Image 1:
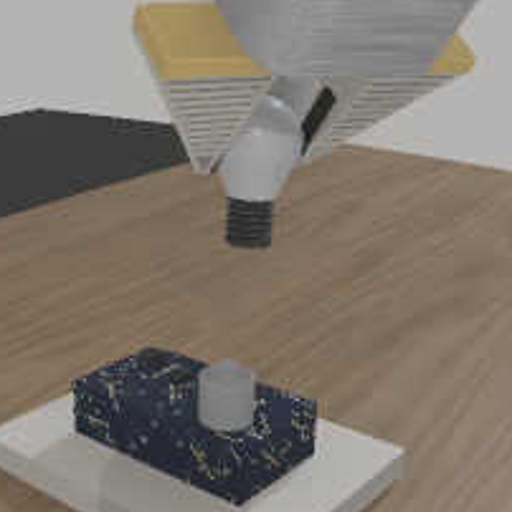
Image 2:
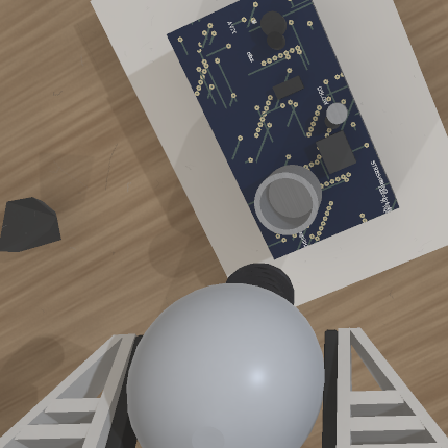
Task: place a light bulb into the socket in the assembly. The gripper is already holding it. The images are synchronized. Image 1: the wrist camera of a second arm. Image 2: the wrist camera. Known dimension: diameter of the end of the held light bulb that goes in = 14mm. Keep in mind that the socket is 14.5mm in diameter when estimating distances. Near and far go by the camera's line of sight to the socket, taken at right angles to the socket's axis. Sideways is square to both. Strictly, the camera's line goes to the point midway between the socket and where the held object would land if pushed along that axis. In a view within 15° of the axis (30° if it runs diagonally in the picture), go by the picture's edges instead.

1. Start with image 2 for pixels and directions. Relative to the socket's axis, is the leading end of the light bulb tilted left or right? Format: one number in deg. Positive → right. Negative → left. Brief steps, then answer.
Leading end at [259, 295]
30 mm back along its center line: [229, 379]
If it were straight, that would be at [218, 379]
The difference has a component of 9.5 px right
At about 7.32 px/mm, that's 9.5 / 7.32 = 1.3 mm
Its back end leans asin(1.3 / 30) = 2° that way, so its leading end points left
So: -2

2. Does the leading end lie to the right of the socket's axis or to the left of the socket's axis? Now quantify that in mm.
right, 4.7 mm

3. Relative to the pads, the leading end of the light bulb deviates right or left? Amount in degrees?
left, 3 degrees

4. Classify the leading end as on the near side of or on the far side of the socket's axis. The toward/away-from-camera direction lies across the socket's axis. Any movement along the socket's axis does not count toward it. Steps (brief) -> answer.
Image 2: leading end at [259, 295], socket at [286, 204]
Image 1: leading end at [247, 242], socket at [227, 375]
Let g be the gap along the axis, d the offset away from image 2's camera, and s the offset to the right in image 2
s ≈ 4.7 mm
In image 2 it looks 17.6 mm out along the axis: 0.25 g + 0.97 d - 0.06 s = 17.6
In image 1 it looks 38.4 mm out along the axis: 0.9 g - 0.43 d = 38.4
Solving: g = 45.8 mm, d = 6.6 mm
So: far side

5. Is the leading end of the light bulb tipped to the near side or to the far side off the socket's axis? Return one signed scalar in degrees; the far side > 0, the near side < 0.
1
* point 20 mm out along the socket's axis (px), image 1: [229, 316]
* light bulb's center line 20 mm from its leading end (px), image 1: [253, 174]
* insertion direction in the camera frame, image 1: [-0.04, 0.92, 0.39]
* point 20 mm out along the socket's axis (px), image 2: [274, 222]
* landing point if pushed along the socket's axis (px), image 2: [290, 232]
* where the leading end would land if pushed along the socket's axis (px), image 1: [242, 385]
